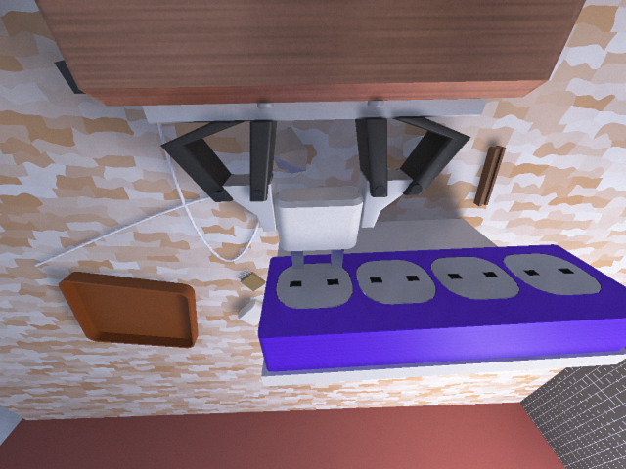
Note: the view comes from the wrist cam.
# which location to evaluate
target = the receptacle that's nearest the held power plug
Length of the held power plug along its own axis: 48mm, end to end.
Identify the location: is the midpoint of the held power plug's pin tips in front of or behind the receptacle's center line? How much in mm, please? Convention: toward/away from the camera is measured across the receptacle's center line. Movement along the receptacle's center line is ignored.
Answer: behind, 4.6 mm
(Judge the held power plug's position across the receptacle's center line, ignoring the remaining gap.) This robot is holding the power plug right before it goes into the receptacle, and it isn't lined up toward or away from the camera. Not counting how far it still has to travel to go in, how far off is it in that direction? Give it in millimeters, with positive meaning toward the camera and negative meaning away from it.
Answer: -4.6 mm
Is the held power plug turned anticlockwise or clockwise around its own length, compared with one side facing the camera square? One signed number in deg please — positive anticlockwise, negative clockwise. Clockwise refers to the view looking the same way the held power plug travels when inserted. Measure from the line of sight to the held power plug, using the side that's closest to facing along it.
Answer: 5
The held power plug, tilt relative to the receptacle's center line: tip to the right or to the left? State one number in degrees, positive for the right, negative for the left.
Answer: -1
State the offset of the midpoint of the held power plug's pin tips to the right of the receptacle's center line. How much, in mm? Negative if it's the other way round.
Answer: 1.9
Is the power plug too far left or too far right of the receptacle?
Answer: right
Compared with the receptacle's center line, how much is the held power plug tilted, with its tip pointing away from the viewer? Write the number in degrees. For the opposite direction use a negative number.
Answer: 7
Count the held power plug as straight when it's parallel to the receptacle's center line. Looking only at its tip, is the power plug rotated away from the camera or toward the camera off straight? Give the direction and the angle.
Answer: Away from the camera, 7°
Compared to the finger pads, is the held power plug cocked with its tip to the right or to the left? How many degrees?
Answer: 0°
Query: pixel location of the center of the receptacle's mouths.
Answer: (314, 283)
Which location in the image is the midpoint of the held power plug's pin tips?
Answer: (317, 266)
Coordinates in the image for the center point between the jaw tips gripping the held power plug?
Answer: (318, 221)
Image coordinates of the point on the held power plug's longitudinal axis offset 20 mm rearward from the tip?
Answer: (317, 240)
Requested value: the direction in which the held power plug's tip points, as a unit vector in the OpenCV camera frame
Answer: [0.00, 0.76, 0.65]
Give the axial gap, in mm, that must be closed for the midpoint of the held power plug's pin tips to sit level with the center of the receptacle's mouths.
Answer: 9.2 mm
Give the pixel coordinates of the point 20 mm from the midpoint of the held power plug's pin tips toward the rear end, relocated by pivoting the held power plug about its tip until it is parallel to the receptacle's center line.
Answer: (317, 237)
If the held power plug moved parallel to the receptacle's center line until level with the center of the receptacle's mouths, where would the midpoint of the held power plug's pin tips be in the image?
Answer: (317, 277)
